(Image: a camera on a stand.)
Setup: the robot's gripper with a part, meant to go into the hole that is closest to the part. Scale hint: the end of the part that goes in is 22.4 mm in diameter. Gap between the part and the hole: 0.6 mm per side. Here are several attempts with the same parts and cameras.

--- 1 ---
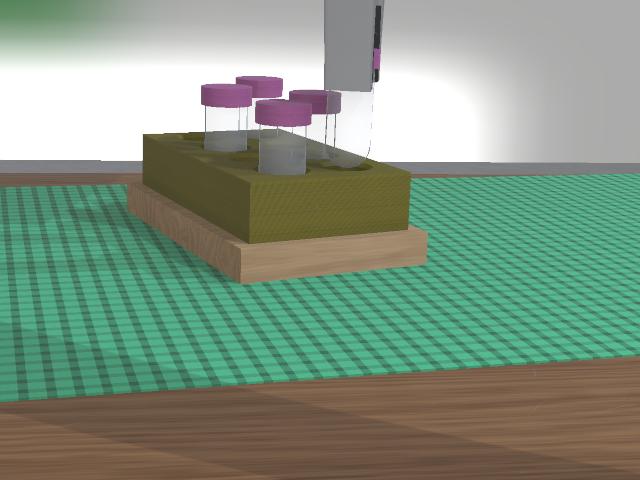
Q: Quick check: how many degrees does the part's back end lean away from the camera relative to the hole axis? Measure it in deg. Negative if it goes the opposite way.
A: +5
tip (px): (346, 167)
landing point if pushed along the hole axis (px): (346, 168)

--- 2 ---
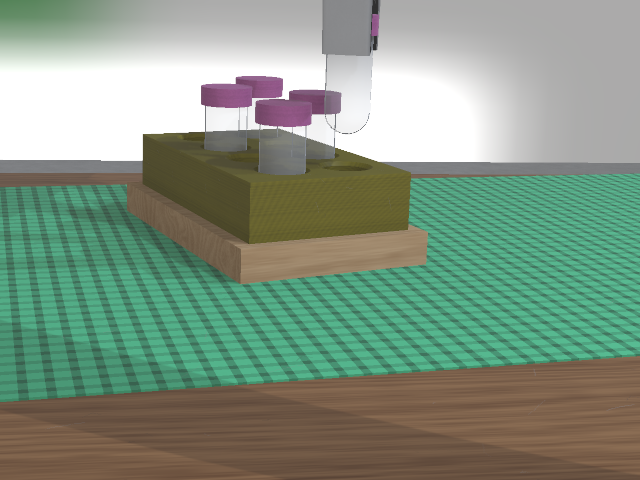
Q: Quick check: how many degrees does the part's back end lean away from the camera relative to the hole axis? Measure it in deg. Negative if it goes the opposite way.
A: 0
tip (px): (346, 133)
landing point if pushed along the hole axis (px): (345, 166)

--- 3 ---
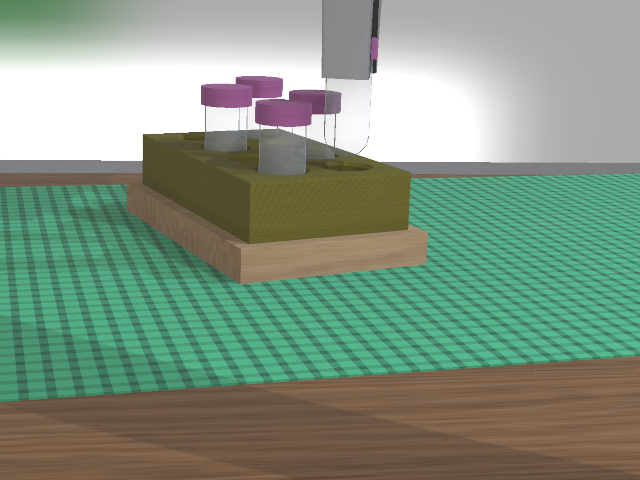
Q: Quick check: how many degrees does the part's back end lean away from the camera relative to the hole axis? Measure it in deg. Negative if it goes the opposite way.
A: 0
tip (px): (345, 156)
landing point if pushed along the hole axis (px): (345, 166)

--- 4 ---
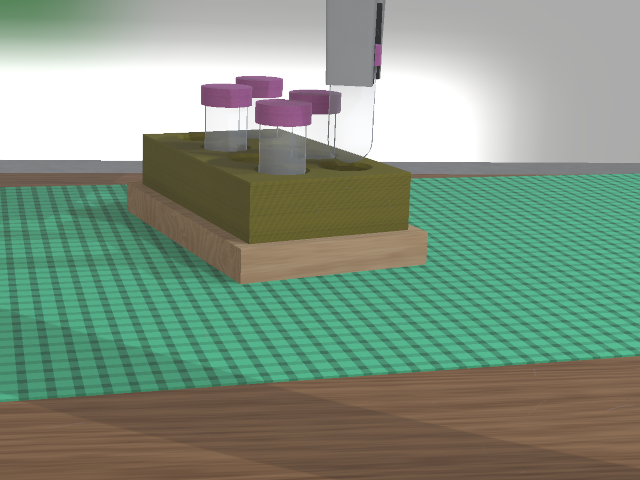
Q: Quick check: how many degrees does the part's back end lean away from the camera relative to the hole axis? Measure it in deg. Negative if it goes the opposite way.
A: +1
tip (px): (349, 162)
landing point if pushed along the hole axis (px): (349, 165)

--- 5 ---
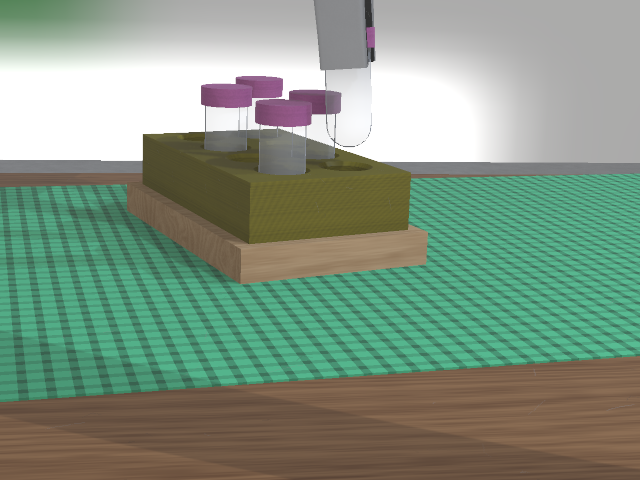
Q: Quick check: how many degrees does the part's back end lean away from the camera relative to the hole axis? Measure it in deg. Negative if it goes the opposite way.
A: +3
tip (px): (349, 147)
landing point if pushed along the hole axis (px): (348, 166)

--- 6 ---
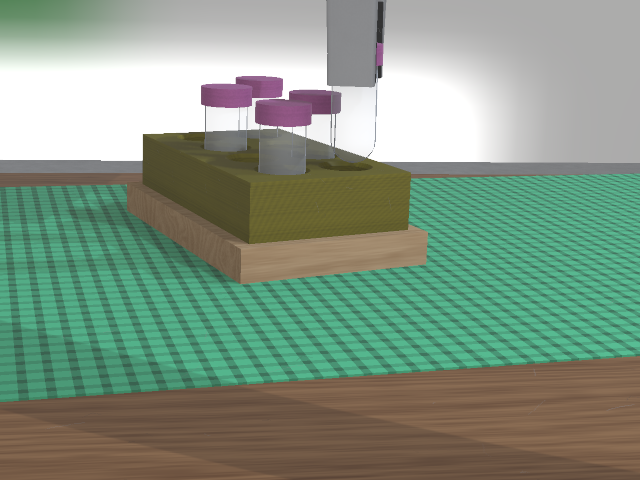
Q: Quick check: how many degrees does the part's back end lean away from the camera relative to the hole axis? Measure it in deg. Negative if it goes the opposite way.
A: -1
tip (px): (352, 161)
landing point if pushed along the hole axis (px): (352, 166)

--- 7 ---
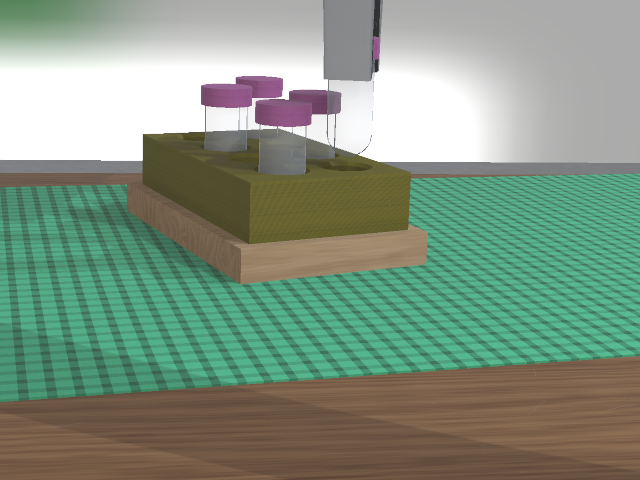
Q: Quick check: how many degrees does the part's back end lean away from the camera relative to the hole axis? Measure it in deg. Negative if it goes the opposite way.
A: -1
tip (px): (348, 155)
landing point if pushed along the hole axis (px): (348, 165)

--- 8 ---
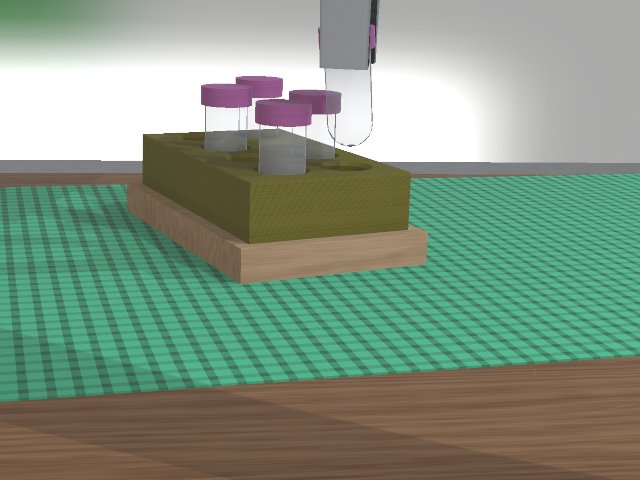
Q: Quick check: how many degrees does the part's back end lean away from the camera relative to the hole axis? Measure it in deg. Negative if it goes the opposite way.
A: -5
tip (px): (350, 145)
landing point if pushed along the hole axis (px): (350, 166)
